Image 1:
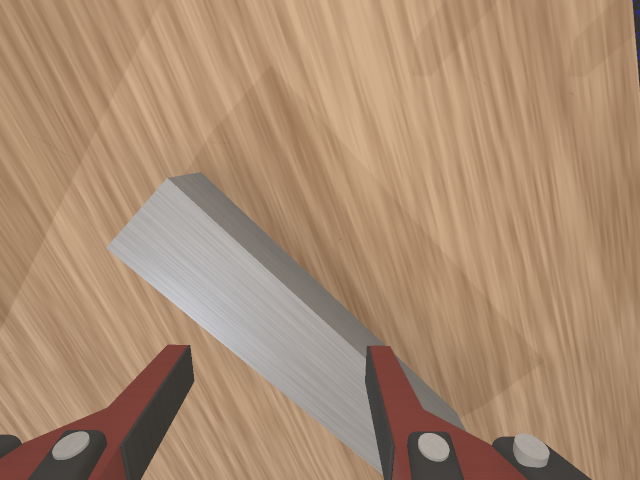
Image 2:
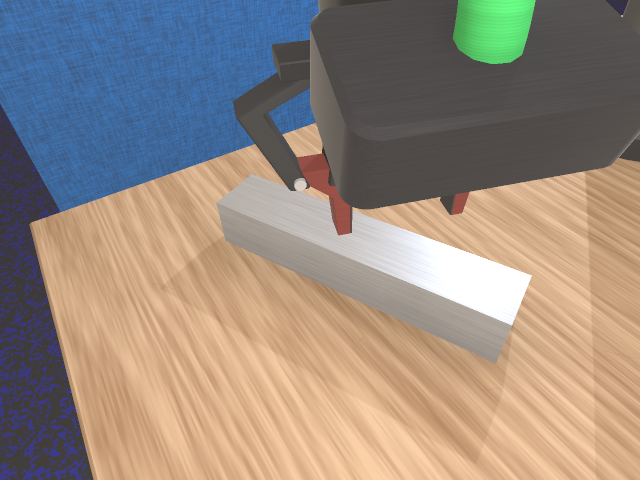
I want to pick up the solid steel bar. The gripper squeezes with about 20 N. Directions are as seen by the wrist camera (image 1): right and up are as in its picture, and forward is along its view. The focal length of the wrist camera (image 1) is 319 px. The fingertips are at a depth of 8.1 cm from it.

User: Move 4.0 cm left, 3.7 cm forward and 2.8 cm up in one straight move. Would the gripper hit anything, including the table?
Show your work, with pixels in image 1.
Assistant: Path of the gripper's tip: (279, 363) to (184, 248)
Height above the table: 6.5 cm to 2.2 cm
After 4.9 cm, a finger hits the solid steel bar at (262, 279).
Answer: Yes
